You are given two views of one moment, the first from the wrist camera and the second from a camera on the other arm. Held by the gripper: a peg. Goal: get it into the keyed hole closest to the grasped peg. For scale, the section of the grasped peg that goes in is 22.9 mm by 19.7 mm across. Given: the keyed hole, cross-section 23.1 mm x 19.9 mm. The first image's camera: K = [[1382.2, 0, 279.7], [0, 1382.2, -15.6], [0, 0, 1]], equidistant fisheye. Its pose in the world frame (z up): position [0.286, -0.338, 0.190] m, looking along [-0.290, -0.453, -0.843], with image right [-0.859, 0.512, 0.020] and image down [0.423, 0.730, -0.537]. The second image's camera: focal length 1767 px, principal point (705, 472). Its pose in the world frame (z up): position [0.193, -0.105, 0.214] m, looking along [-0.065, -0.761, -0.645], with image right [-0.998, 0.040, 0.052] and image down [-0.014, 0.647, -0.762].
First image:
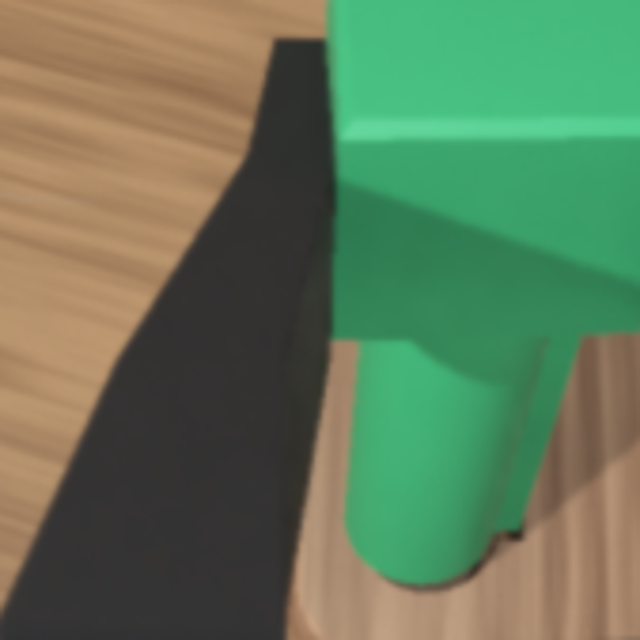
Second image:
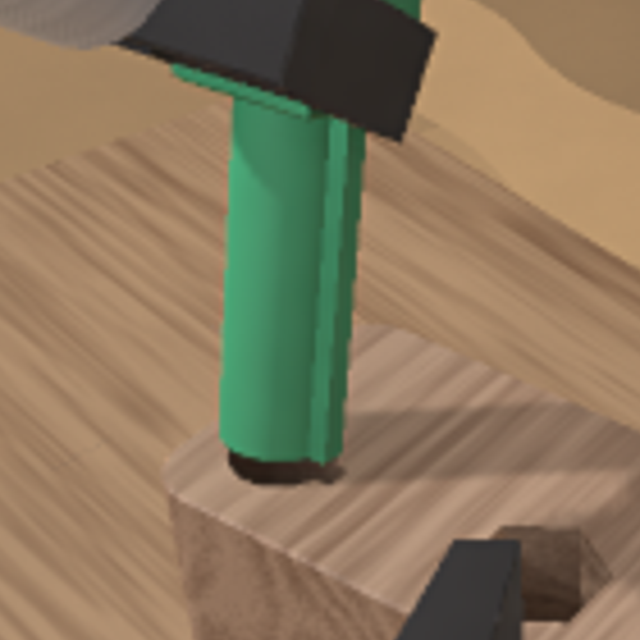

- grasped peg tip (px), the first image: (418, 518)
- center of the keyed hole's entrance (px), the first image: (427, 520)
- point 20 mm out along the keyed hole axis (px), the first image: (447, 490)
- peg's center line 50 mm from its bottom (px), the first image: (457, 308)
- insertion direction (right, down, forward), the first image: [-0.02, 0.54, 0.84]
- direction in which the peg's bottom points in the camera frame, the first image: [0.00, 0.74, 0.67]
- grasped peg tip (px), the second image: (274, 438)
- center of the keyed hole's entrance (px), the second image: (283, 452)
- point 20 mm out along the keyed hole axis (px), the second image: (271, 363)
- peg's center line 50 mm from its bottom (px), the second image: (290, 173)
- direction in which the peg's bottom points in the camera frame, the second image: [-0.16, 0.89, 0.44]
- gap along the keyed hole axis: 2.5 mm
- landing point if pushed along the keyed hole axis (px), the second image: (276, 449)
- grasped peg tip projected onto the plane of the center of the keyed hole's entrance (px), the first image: (416, 522)

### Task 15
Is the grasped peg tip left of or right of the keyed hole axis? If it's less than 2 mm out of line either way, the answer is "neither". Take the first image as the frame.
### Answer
neither

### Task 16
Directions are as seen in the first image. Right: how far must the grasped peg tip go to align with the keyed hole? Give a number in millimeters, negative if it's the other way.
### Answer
+1.5

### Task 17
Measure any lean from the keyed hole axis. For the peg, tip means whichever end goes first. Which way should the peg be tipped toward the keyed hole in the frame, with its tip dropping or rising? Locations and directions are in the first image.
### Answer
rising

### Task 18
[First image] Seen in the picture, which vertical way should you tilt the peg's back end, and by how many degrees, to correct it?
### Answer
Down, 15°

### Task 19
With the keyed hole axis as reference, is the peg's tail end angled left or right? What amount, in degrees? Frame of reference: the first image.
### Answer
left, 1°

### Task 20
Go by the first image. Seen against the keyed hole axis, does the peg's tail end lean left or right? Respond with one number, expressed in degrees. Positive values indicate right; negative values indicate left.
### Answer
-1

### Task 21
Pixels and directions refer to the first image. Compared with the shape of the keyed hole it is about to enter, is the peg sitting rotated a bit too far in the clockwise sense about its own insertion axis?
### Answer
No

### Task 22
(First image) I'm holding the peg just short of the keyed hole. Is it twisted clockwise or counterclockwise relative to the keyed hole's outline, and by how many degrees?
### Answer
Counterclockwise, 3 degrees.

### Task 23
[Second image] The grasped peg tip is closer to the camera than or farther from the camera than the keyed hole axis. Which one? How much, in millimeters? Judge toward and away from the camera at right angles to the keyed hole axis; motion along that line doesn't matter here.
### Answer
farther, 0.9 mm

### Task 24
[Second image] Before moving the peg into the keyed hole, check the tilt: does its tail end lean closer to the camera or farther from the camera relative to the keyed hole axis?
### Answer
farther

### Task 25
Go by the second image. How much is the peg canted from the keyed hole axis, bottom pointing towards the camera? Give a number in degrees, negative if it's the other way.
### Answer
+12
